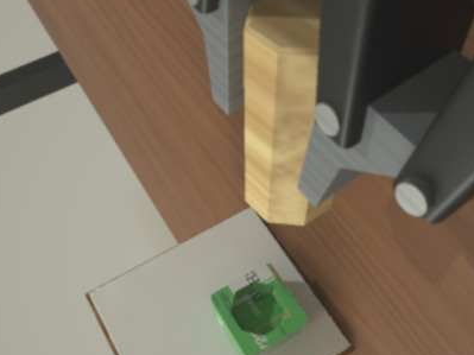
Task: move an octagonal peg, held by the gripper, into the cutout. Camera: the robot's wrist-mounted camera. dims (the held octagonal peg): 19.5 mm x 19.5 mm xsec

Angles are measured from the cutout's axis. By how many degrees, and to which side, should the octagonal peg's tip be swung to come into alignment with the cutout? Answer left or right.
4 degrees, left

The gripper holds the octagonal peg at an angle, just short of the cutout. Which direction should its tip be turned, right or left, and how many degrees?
Left, 4 degrees

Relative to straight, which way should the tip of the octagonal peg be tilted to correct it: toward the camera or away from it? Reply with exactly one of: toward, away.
away

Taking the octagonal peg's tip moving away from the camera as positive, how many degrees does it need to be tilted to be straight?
9°

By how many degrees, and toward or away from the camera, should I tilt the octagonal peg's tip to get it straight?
9 degrees, away from the camera.

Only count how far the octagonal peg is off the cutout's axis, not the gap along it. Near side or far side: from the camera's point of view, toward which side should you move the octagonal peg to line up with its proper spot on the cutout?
Near side

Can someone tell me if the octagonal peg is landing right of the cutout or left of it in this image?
It's landing right of it.

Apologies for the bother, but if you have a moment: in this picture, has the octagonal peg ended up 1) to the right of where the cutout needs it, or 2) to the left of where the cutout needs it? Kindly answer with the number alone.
1
